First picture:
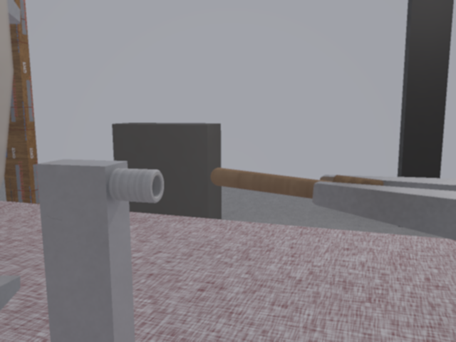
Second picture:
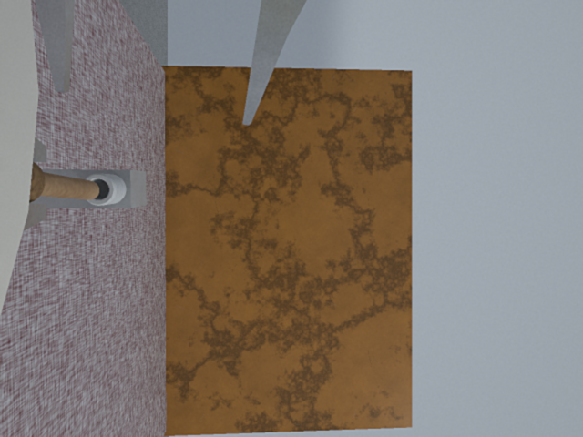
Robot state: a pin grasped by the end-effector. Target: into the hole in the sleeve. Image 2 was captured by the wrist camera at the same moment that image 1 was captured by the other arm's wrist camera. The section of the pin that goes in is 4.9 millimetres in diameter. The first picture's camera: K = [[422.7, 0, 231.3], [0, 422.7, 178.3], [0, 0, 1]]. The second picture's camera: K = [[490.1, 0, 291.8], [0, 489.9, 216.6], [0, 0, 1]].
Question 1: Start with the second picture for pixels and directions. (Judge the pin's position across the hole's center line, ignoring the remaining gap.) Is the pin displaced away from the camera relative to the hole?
No
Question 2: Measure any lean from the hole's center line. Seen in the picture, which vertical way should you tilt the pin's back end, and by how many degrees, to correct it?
Down, 4°
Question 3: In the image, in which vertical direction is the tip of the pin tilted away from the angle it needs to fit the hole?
Down
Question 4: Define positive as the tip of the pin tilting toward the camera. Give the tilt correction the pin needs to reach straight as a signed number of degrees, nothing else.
-4
